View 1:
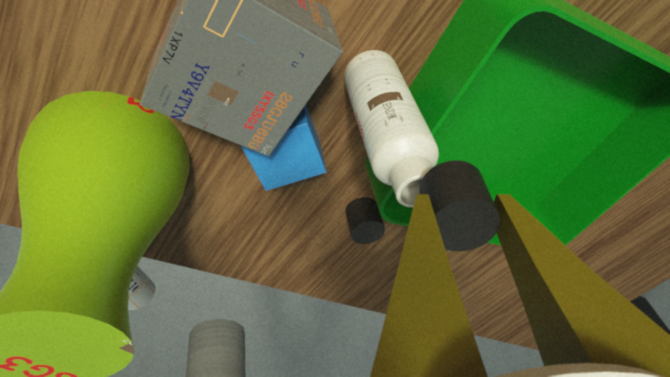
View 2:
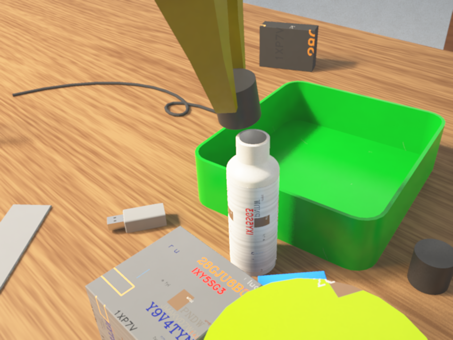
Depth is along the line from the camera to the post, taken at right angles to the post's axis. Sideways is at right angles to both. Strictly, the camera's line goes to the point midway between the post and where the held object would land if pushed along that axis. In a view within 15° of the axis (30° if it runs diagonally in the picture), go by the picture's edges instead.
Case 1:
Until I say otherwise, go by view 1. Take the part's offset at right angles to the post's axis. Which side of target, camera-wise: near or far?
Near.
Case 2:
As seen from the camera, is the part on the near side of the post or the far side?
near
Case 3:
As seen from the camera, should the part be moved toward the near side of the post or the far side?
far
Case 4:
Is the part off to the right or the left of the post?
It's off to the right.
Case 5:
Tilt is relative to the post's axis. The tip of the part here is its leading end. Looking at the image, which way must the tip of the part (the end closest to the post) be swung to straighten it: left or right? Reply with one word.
left
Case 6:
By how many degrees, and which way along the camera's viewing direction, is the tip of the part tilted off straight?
9.9° away from the camera
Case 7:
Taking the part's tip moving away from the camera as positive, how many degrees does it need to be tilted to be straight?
-9.9°
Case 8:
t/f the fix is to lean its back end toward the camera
false
